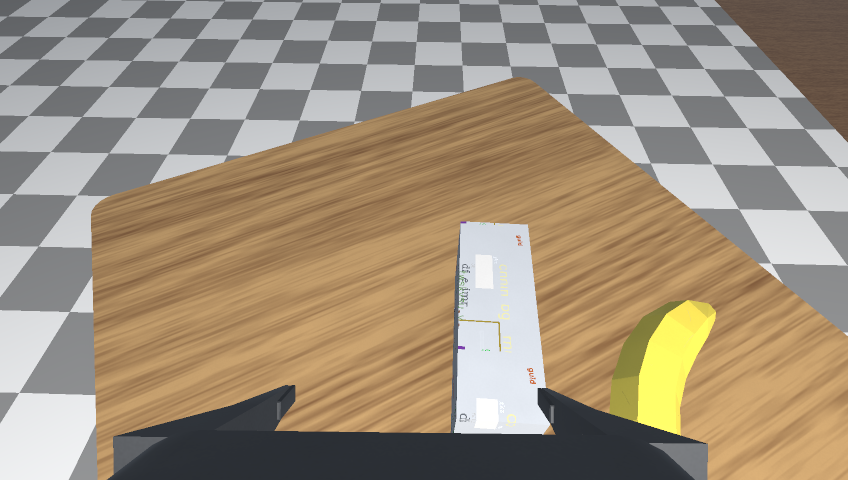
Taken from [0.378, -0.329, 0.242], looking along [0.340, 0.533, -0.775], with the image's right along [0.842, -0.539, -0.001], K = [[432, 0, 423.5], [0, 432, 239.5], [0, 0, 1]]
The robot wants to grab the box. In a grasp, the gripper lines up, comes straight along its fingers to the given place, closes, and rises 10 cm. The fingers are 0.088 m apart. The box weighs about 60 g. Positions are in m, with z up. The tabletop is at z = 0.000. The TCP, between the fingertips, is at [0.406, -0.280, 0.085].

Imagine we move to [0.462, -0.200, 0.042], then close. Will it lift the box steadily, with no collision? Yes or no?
No
